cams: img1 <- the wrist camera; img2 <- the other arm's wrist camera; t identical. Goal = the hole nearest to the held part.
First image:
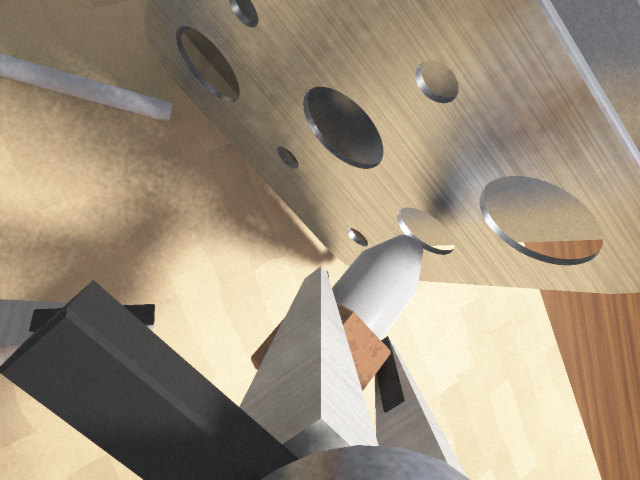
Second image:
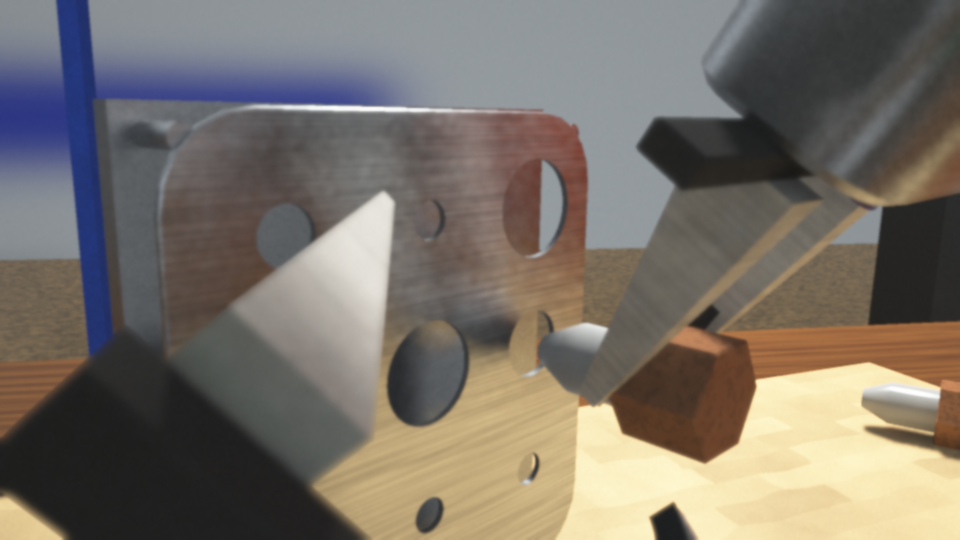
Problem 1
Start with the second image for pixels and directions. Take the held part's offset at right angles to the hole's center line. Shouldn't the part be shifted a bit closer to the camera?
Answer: No

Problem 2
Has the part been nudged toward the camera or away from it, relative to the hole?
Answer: Toward it
